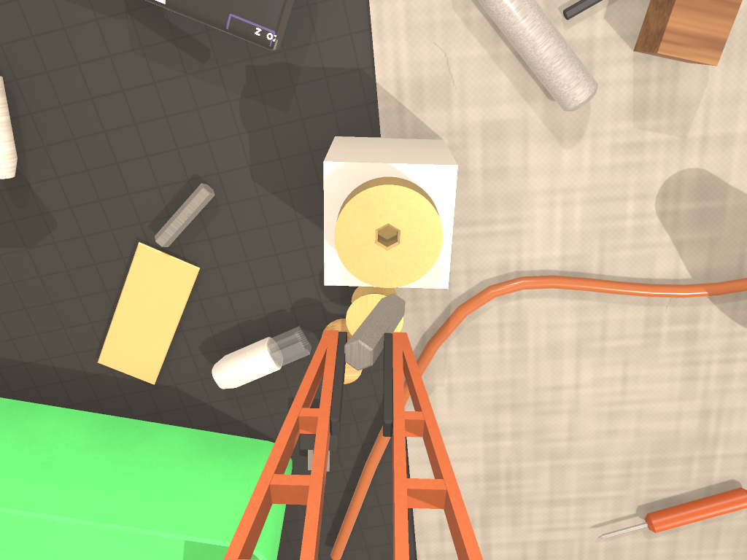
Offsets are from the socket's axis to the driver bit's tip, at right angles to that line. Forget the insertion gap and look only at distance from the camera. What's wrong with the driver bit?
Too far from the camera.
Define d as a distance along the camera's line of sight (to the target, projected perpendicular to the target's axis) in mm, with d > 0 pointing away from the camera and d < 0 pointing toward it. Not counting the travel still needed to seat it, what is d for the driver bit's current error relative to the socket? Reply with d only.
4
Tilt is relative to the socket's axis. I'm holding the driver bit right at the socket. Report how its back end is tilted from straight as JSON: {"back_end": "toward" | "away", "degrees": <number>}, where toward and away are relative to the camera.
{"back_end": "toward", "degrees": 5.9}
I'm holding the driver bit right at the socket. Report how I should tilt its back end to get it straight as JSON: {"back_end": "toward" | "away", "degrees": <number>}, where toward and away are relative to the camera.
{"back_end": "away", "degrees": 5.9}
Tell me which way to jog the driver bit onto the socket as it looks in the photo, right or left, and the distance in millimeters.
Left, 1 millimeter
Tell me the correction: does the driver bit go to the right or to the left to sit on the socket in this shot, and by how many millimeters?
To the left, 1 millimeter
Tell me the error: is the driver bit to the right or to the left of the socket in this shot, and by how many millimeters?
To the right, 1 millimeter
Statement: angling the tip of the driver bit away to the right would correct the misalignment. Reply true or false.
false
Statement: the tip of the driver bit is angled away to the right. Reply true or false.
true
